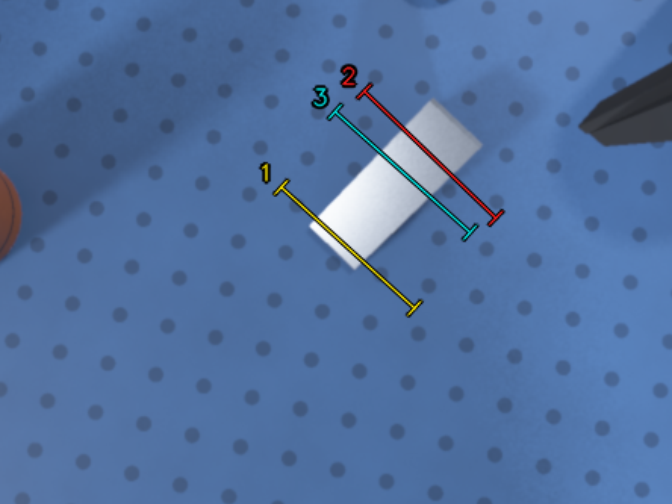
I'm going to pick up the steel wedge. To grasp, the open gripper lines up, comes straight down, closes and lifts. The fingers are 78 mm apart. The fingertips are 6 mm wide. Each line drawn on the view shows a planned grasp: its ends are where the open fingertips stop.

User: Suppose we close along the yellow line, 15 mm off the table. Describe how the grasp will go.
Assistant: The fingers miss it, and close on air.
